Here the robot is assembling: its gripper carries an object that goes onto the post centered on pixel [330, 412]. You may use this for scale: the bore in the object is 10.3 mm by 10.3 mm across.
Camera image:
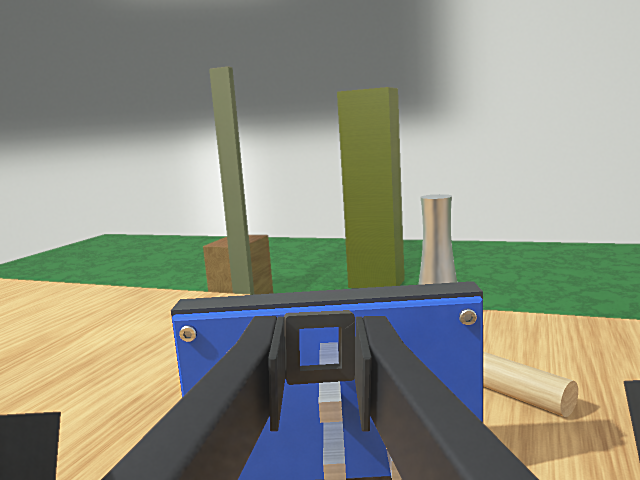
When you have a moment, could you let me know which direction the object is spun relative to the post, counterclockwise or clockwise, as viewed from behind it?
Clockwise

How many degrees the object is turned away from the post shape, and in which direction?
3.8° clockwise

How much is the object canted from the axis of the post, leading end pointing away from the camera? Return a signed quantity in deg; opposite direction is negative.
7.7

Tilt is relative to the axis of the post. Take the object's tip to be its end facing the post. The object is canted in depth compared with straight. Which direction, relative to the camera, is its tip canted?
Away from the camera

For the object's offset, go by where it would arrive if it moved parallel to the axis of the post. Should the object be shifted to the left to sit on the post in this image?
No

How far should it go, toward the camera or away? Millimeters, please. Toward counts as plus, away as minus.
-24 mm

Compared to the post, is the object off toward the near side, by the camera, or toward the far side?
Toward the near side, 24 mm.

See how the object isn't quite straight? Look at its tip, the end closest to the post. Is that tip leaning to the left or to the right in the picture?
Left

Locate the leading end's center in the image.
(318,344)

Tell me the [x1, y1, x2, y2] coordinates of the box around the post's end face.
[318, 401, 342, 422]

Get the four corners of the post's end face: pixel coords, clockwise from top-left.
(318,402), (341,401), (342,421), (320,422)

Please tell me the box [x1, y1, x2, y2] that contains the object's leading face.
[284, 309, 351, 379]

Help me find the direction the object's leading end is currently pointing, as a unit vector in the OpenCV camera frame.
[-0.16, -0.08, 0.98]

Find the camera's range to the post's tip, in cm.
15.6 cm

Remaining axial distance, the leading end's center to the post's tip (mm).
10 mm

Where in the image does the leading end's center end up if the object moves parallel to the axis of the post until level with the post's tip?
(318,329)

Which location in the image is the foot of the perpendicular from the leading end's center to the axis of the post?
(331,431)
